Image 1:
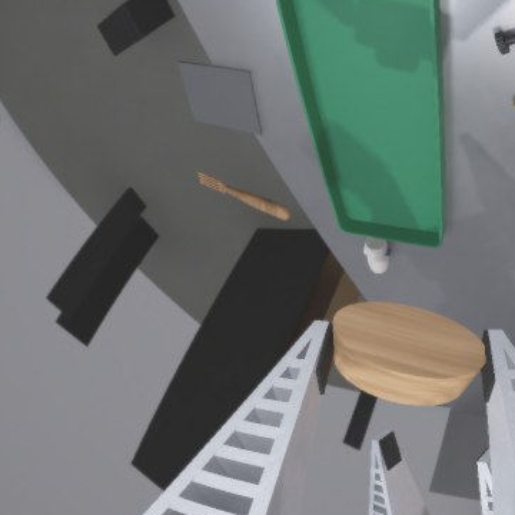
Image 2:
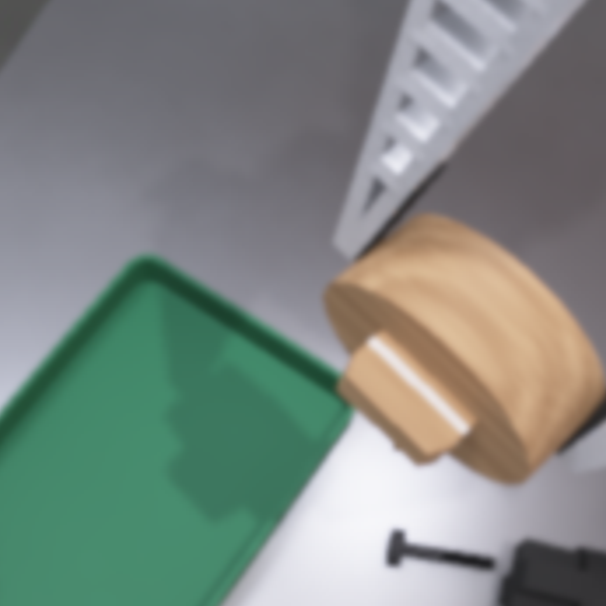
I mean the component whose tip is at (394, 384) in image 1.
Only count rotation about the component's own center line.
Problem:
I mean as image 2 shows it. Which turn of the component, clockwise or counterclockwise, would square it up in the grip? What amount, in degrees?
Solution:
Clockwise, 10 deg

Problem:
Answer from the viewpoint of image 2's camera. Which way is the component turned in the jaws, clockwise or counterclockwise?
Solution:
Counterclockwise
